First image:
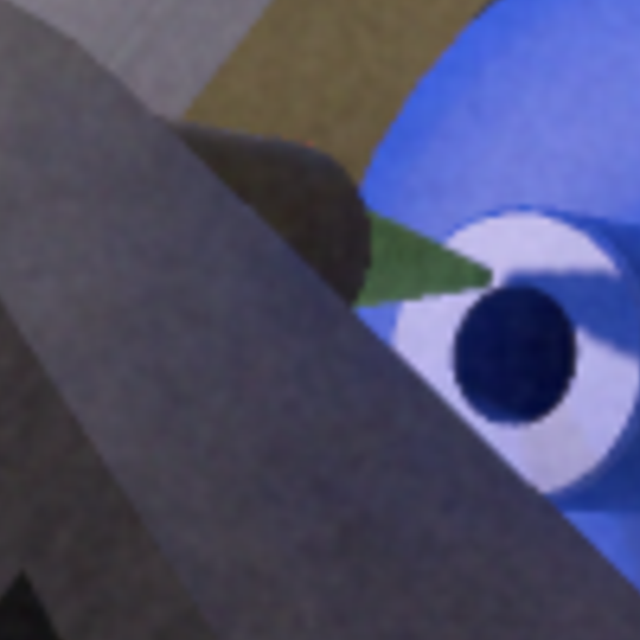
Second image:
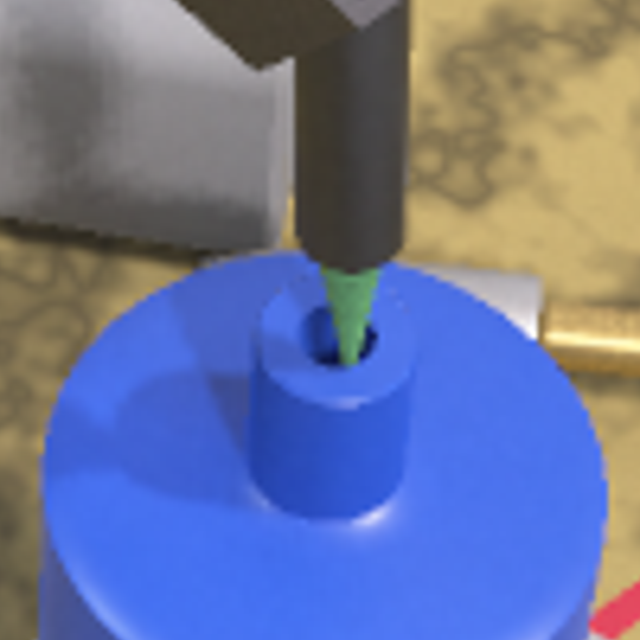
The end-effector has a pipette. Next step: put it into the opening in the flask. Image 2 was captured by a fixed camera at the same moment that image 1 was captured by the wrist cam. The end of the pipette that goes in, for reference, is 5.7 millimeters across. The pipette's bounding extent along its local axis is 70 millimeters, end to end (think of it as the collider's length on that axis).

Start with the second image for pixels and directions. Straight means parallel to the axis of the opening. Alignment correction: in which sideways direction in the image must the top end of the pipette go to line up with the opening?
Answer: Right
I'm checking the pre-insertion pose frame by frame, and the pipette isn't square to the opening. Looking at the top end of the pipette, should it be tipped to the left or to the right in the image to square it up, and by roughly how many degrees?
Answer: To the right, about 3°
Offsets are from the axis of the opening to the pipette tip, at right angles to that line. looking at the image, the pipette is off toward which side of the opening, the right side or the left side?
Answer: the right side
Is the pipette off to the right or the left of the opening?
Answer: It's off to the right.
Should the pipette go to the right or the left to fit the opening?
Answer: It should go to the left.
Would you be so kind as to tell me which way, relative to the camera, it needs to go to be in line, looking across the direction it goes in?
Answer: Away from the camera
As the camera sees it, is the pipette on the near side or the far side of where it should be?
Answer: the near side
